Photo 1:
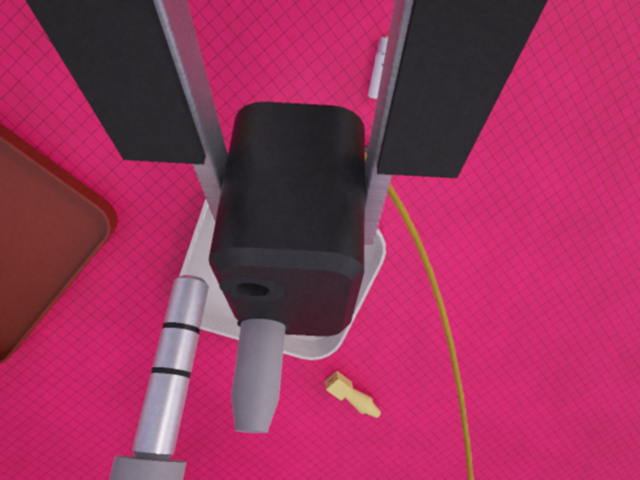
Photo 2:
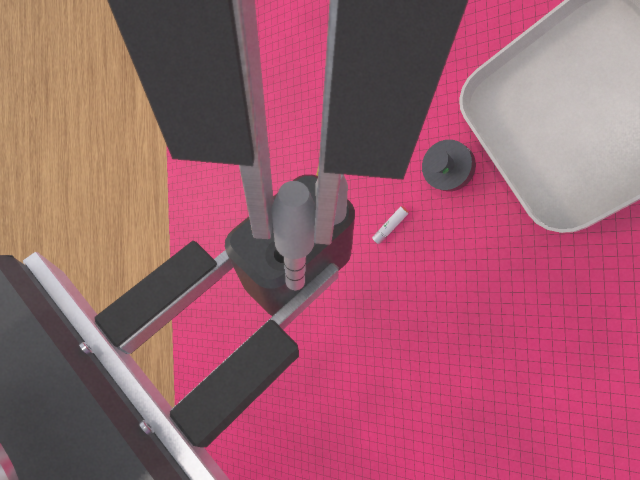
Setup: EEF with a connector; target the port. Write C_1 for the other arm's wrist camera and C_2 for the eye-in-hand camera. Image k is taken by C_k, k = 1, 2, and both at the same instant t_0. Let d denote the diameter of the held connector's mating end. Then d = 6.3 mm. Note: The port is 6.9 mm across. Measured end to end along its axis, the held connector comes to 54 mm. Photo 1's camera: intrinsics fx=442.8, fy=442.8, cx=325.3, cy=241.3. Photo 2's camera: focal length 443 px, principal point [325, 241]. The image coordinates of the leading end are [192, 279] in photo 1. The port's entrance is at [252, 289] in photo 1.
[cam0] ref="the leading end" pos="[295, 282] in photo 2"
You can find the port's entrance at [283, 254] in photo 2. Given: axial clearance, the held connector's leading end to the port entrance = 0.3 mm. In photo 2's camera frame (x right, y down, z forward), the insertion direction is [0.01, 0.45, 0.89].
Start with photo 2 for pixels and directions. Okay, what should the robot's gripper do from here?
Tilt the connector's tail end 4 deg to the left, pivoting on its leading end. Move the connector 1.9 mm to the left and 11.2 mm away from the viewer. Then push it straight in.
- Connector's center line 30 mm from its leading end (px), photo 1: [151, 458]
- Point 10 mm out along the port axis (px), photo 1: [245, 340]
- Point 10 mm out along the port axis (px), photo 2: [280, 241]
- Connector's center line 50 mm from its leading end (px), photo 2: [293, 202]
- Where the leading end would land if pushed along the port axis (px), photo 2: [295, 282]
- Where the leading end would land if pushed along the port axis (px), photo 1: [193, 277]
